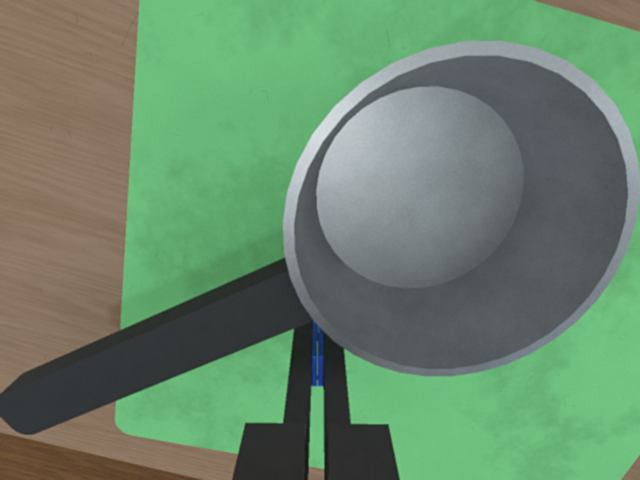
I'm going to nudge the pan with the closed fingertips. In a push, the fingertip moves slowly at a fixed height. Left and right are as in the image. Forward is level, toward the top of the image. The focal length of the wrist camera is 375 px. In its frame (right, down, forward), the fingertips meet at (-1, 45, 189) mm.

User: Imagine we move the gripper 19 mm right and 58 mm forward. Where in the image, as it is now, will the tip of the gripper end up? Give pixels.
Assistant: (359, 220)

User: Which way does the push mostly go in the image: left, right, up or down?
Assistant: up

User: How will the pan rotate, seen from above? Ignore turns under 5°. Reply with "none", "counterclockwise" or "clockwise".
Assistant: clockwise

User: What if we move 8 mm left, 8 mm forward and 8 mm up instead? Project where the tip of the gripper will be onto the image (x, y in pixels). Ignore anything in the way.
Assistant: (300, 325)
